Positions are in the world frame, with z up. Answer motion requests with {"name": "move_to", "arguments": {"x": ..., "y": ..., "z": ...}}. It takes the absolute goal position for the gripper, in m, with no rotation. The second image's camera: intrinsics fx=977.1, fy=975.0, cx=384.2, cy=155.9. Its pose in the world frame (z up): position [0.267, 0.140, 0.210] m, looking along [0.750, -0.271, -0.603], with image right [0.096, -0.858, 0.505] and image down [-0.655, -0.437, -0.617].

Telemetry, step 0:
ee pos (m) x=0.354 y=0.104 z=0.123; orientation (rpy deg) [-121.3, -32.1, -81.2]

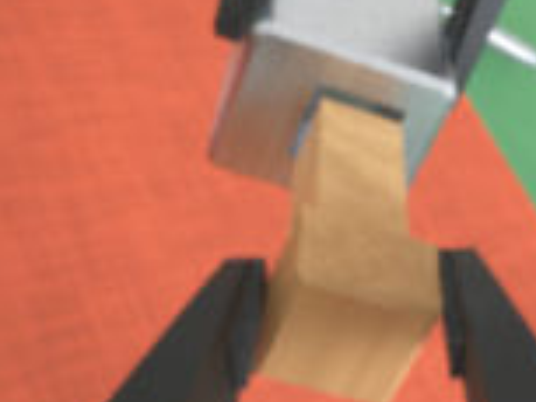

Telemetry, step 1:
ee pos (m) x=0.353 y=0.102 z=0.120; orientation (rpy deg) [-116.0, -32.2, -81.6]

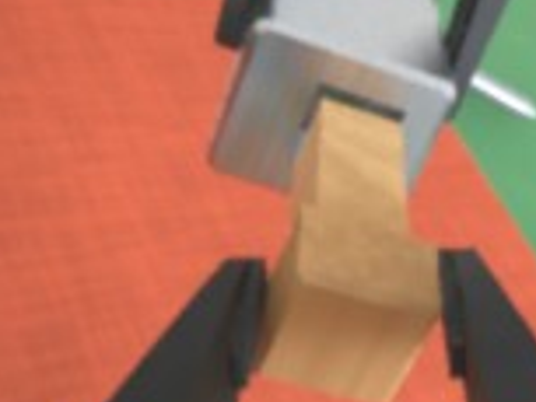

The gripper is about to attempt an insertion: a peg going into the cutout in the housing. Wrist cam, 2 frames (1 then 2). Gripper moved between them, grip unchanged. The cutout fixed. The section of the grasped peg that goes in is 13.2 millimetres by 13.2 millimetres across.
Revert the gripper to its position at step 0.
{"name": "move_to", "arguments": {"x": 0.354, "y": 0.104, "z": 0.123}}
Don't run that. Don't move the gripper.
{"name": "move_to", "arguments": {"x": 0.353, "y": 0.102, "z": 0.120}}
